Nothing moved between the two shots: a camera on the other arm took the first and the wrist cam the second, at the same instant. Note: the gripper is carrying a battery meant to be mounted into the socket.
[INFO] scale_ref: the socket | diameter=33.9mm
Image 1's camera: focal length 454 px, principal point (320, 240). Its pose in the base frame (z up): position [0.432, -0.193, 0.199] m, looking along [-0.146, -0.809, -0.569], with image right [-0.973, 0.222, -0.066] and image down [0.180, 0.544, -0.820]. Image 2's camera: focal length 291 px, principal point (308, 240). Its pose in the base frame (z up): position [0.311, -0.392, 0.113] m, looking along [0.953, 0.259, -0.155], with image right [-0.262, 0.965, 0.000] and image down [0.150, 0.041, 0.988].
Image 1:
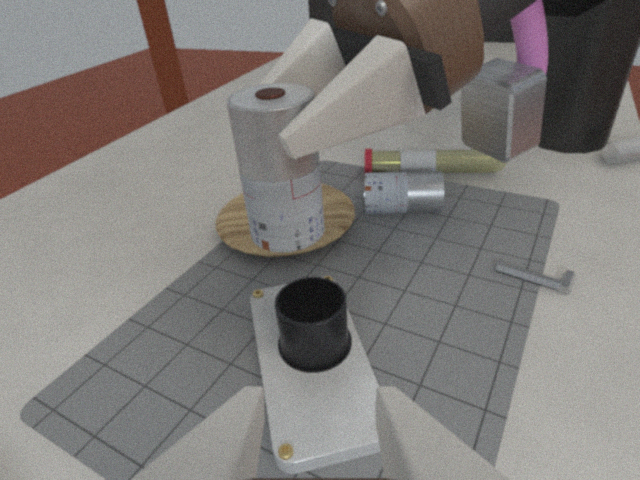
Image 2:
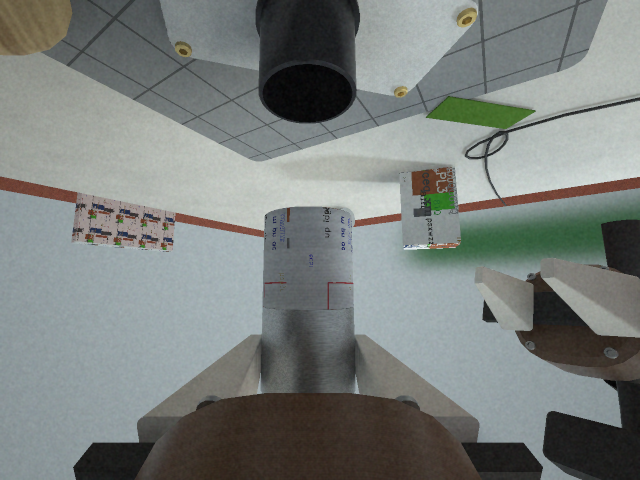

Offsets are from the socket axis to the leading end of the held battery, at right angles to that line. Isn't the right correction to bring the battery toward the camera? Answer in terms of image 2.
Yes
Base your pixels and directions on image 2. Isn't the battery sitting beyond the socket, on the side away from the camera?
Yes
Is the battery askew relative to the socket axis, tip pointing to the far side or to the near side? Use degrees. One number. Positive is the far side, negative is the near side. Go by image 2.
0
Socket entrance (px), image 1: (310, 299)
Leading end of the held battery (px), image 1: (287, 231)
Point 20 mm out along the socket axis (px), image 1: (307, 268)
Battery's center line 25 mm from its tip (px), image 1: (281, 181)
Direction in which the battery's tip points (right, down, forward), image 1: [0.07, 0.82, 0.57]
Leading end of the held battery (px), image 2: (308, 217)
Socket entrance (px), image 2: (307, 97)
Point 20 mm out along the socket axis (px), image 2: (307, 146)
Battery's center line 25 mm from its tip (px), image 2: (308, 283)
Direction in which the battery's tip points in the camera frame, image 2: [0.00, -0.99, 0.16]
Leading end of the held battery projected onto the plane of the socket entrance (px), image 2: (308, 109)
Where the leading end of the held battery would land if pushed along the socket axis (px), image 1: (297, 304)
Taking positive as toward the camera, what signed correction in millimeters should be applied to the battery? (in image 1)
-3.0 mm
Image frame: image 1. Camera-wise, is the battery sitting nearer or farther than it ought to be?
nearer
